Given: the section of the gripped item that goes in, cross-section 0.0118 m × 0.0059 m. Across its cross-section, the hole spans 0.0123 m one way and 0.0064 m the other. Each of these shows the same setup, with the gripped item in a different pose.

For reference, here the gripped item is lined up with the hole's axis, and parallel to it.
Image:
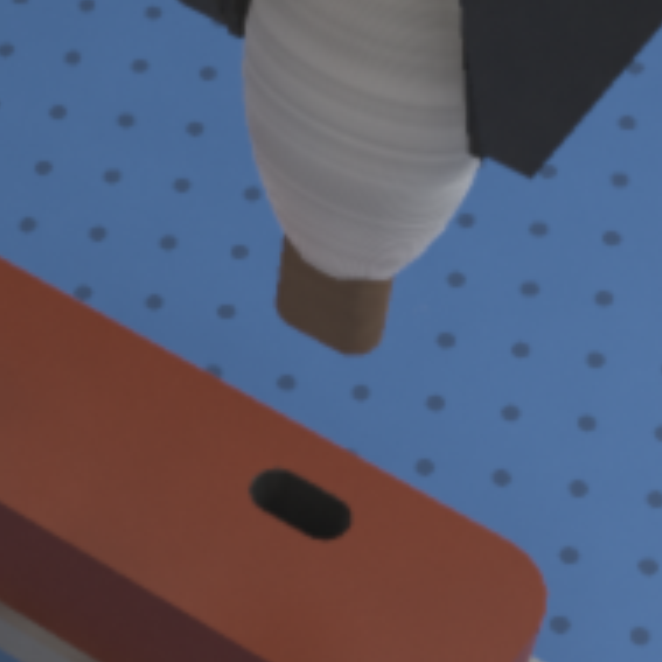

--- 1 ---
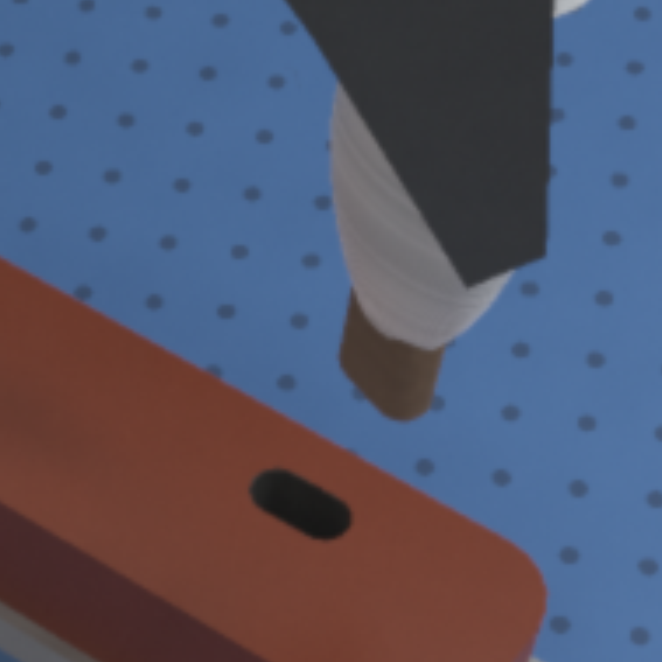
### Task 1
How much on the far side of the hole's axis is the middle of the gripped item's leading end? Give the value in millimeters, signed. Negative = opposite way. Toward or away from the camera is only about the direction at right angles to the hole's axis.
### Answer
-3.7
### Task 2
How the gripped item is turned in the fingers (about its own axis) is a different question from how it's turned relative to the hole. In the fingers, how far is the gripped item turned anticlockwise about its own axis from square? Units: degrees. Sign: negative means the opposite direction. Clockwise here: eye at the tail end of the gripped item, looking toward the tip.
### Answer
21
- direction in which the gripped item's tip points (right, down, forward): [-0.07, 0.54, 0.84]

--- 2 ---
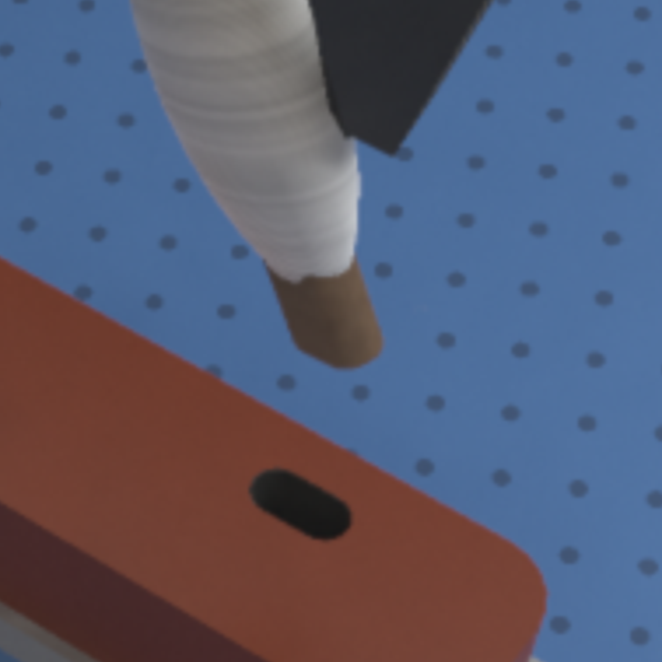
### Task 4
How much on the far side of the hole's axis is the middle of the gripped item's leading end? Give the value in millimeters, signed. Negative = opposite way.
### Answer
-3.6
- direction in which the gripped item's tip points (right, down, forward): [0.34, 0.70, 0.63]

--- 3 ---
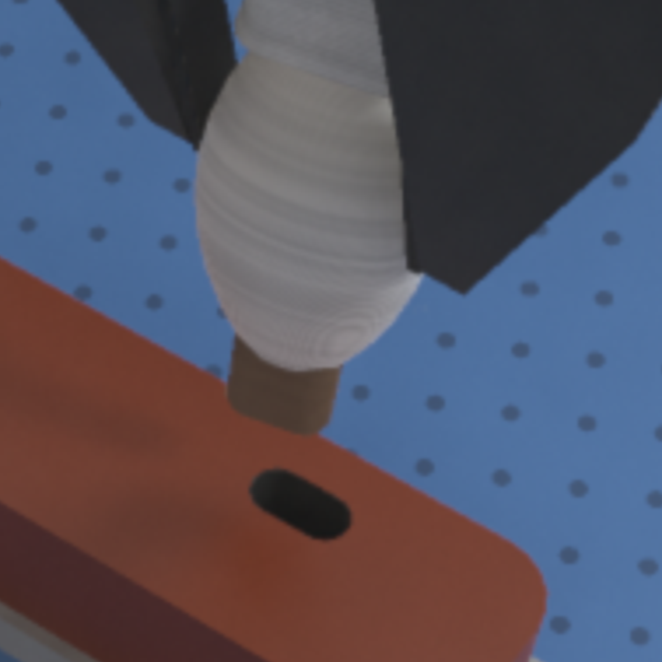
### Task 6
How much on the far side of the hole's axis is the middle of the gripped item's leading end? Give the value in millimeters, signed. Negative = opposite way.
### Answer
2.4
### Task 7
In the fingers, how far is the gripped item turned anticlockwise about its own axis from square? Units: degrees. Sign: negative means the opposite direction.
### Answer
13
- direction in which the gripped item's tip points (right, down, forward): [-0.08, 0.50, 0.86]

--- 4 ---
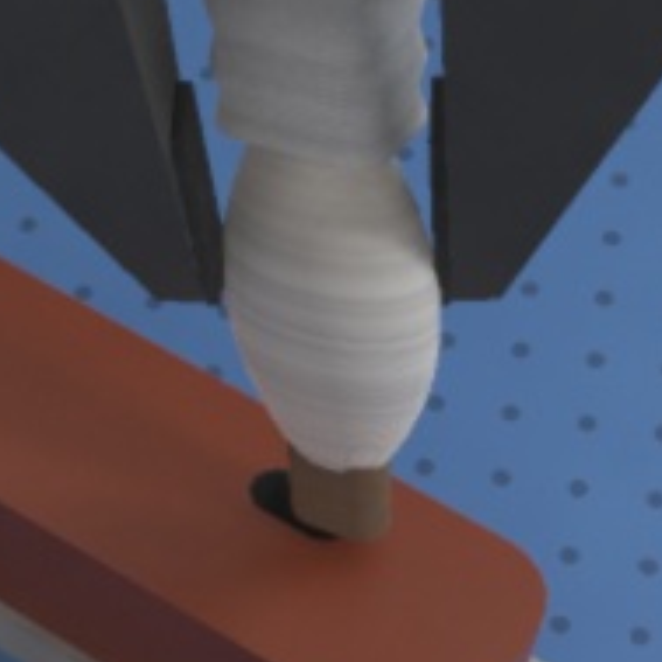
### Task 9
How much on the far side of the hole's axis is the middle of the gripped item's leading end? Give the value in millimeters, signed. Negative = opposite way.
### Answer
-2.5
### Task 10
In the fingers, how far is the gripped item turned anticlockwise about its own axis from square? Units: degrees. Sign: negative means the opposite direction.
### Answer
-26
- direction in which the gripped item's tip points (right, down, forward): [0.10, 0.65, 0.76]

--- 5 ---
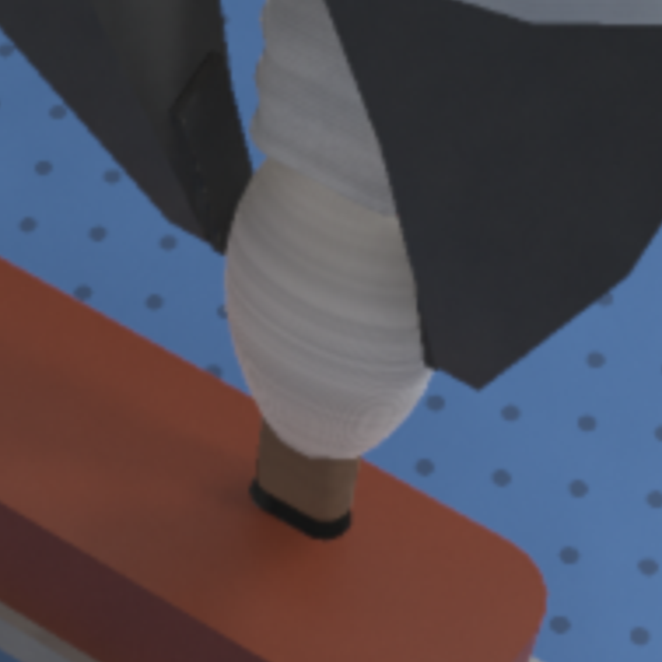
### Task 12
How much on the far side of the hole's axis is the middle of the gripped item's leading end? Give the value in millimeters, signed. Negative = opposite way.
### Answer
0.1
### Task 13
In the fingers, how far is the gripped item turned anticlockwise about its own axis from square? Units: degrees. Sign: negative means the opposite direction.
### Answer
0
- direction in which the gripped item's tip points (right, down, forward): [-0.05, 0.51, 0.86]

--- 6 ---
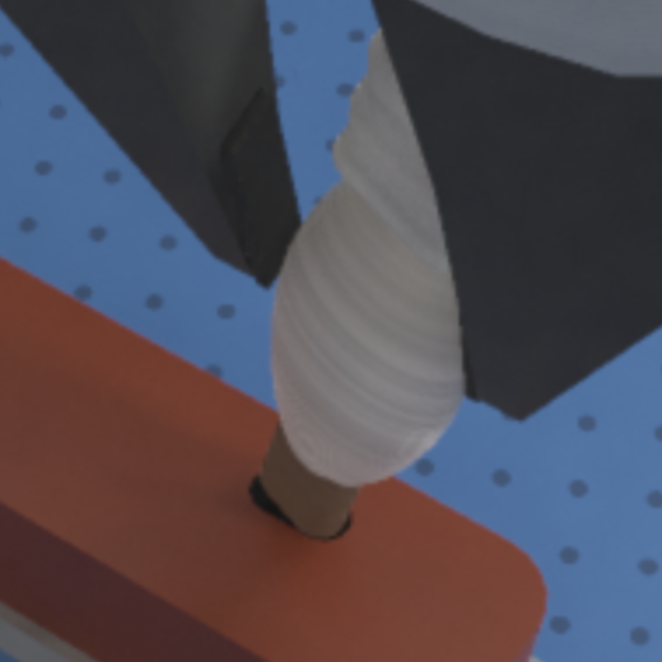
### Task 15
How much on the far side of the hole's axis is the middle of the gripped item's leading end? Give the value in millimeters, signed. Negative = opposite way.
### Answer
-0.1
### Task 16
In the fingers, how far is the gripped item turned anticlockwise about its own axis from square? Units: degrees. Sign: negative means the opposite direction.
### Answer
-16
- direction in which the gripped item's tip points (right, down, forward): [-0.19, 0.45, 0.87]

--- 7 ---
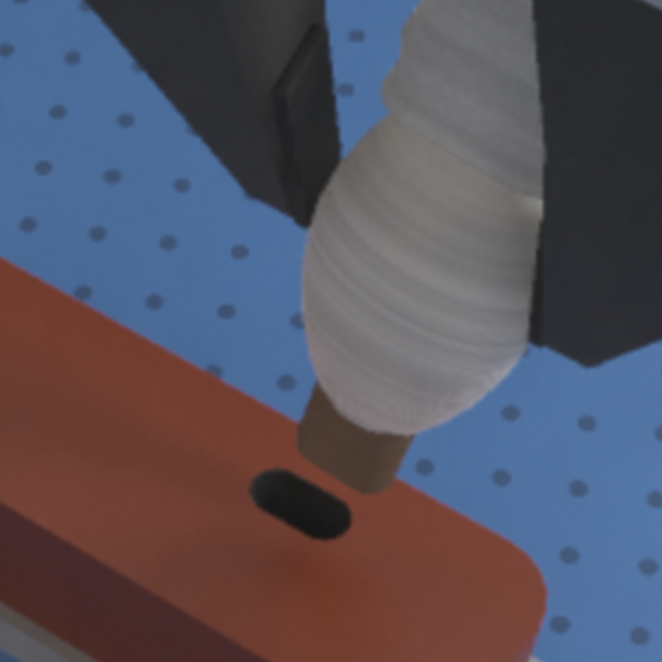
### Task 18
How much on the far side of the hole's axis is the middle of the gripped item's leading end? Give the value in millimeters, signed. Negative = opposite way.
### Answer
-1.8
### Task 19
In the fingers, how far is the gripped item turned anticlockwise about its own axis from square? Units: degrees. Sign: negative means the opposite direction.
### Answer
-1
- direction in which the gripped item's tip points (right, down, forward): [-0.18, 0.47, 0.87]
